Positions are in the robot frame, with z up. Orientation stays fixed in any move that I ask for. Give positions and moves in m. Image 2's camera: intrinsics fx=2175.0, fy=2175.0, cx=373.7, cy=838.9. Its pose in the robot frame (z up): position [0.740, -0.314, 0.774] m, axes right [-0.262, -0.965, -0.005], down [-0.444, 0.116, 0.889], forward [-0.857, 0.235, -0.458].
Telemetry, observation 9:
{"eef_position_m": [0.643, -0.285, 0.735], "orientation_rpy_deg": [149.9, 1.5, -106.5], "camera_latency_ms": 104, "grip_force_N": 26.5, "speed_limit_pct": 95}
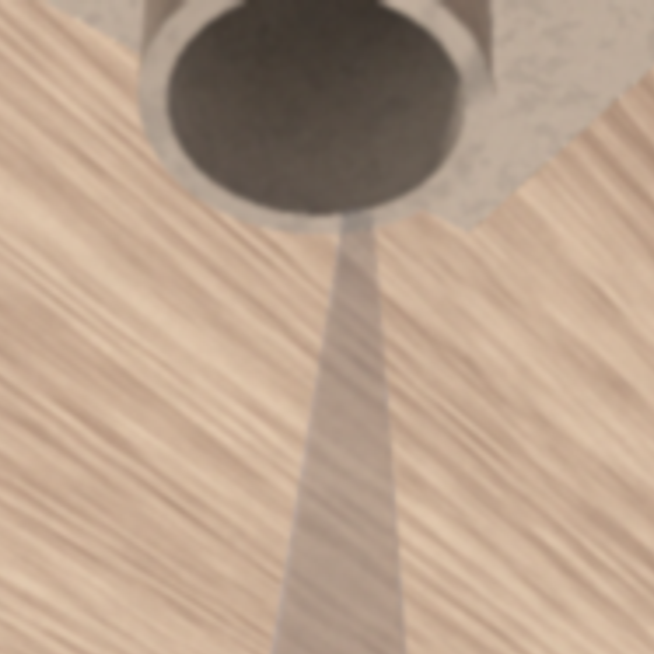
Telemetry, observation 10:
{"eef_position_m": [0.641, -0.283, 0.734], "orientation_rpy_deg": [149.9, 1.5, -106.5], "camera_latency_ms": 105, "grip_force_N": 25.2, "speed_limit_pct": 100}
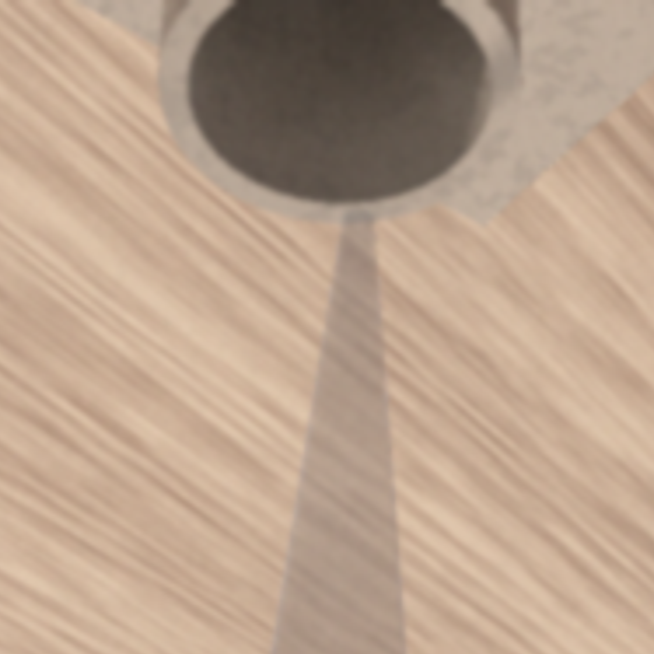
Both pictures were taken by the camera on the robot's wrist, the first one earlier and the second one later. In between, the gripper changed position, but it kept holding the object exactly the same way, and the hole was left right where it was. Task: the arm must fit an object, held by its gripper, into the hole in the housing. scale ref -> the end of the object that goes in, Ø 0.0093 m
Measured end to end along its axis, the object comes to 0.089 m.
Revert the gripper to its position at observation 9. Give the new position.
[0.643, -0.285, 0.735]
